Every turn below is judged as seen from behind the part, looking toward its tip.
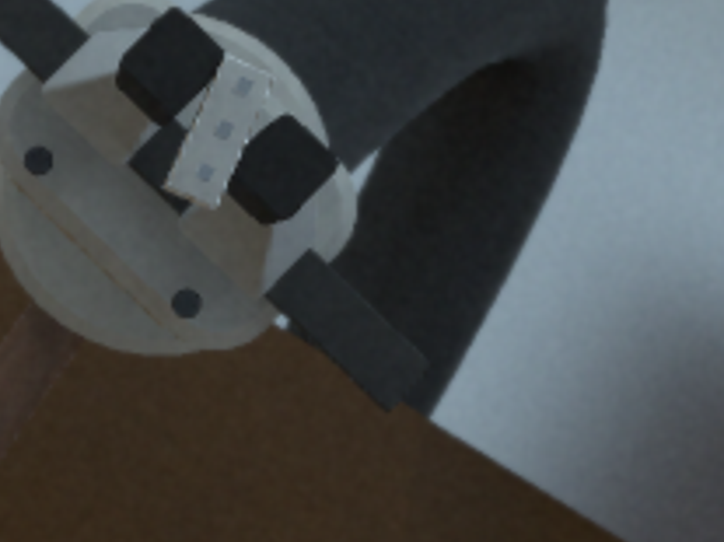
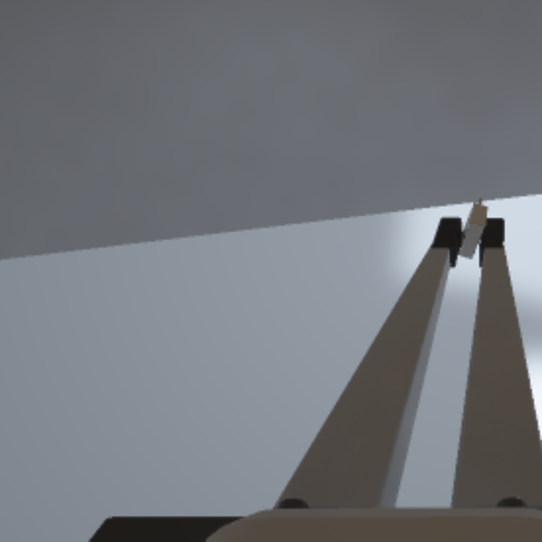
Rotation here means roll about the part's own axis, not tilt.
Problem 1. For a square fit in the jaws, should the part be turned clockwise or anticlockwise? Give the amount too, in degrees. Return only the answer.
anticlockwise, 20°

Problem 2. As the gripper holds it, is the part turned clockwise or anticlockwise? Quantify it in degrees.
clockwise, 20°
